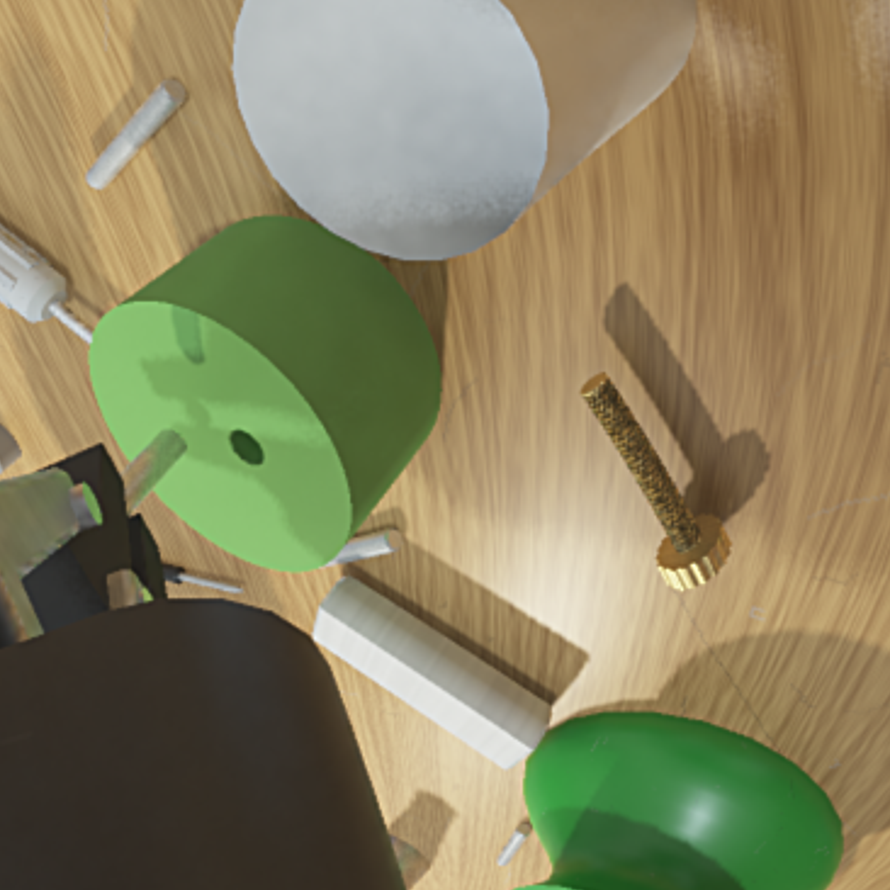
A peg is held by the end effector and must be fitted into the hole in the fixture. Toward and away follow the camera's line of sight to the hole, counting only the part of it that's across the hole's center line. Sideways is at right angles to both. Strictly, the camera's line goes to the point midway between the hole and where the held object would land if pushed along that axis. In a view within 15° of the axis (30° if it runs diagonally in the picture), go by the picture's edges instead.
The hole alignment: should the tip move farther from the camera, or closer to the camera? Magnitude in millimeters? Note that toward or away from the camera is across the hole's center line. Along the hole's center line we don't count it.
Closer, 2 mm

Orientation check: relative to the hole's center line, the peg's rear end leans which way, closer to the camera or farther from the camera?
Closer

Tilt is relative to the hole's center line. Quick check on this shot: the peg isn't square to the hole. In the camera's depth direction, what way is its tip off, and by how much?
Away from the camera, 9°

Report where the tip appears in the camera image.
[174, 440]

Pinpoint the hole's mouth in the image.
[246, 447]

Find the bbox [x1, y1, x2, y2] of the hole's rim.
[229, 430, 263, 464]

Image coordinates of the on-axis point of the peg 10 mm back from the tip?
[143, 474]

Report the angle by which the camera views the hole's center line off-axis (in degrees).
57°

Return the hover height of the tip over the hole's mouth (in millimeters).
9 mm

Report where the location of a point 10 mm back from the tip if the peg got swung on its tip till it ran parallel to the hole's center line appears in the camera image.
[137, 474]
